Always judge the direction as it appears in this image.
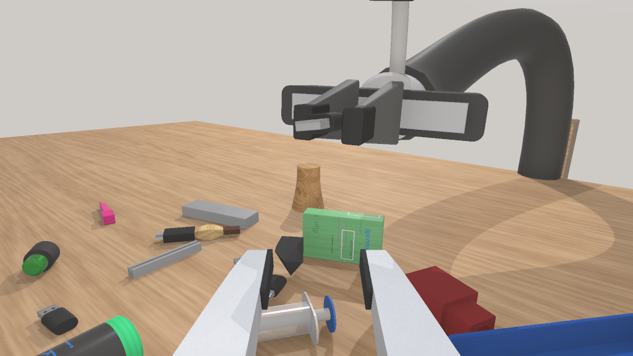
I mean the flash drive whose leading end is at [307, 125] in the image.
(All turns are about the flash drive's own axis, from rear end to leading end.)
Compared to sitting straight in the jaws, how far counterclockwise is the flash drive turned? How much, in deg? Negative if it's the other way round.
9
